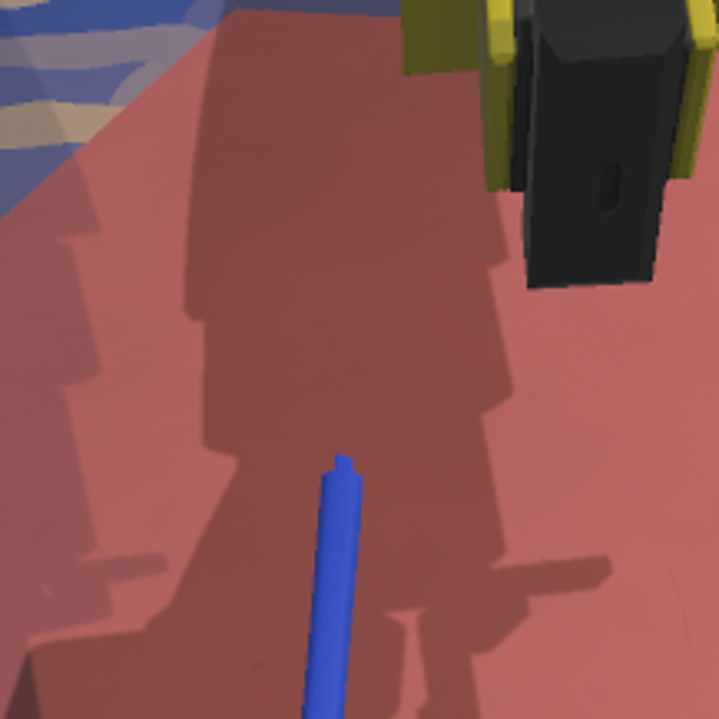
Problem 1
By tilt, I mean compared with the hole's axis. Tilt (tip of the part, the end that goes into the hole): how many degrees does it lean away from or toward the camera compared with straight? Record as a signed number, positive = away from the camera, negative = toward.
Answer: 6°
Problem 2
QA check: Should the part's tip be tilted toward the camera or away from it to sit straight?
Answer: The tip should be tilted 6° toward the camera.
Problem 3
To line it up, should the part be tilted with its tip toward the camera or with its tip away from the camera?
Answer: Tilt it 6° with its tip toward the camera.
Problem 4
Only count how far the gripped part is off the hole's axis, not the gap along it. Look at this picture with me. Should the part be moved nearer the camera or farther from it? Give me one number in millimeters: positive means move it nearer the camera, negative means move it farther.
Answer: -10.5 mm
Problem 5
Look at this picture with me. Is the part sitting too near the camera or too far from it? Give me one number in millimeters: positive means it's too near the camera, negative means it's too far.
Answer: +10.5 mm
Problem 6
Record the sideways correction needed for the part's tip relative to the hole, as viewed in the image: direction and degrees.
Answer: Left, 2°
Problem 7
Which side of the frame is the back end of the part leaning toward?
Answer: Left
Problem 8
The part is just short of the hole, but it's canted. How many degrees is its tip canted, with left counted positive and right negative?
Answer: -2°
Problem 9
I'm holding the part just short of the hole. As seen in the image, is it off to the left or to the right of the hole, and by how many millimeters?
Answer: To the left, 32.5 mm
